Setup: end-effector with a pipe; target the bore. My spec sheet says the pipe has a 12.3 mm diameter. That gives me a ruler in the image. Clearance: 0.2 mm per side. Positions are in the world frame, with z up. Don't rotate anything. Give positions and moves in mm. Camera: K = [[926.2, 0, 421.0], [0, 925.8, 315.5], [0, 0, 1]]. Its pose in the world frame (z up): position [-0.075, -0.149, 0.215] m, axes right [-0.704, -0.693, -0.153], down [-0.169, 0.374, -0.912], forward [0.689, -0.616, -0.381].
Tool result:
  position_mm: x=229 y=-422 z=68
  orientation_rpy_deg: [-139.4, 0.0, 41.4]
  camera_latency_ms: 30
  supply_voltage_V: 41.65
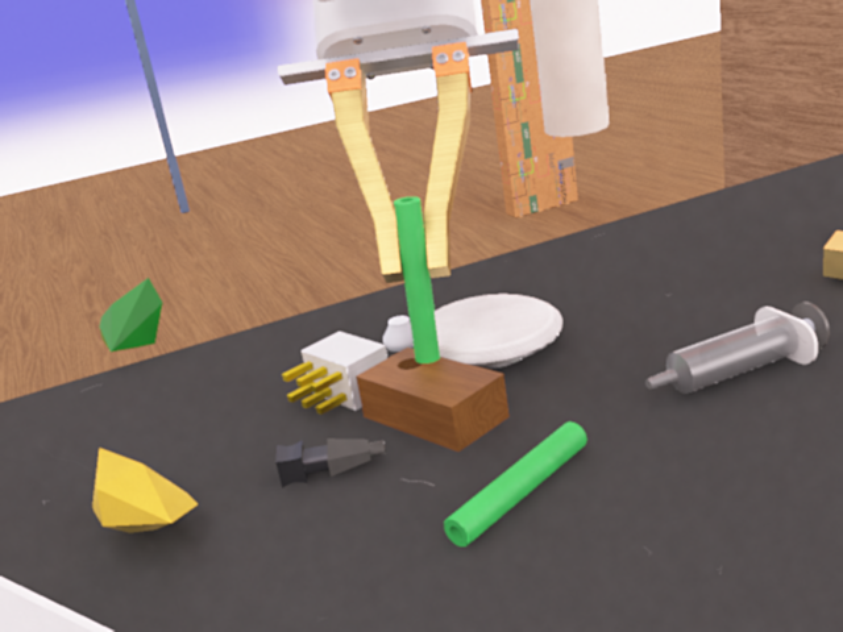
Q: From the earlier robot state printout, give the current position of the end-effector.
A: x=229 y=-422 z=68
